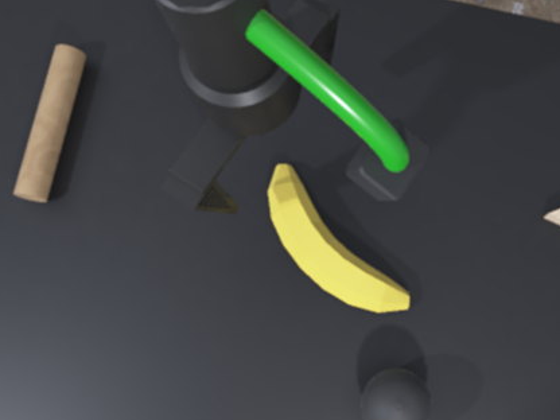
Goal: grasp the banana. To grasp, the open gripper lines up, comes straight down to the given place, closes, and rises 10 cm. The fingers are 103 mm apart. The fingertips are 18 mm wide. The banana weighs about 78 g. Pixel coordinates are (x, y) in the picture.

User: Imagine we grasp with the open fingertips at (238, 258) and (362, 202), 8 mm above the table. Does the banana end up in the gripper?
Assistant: Yes.
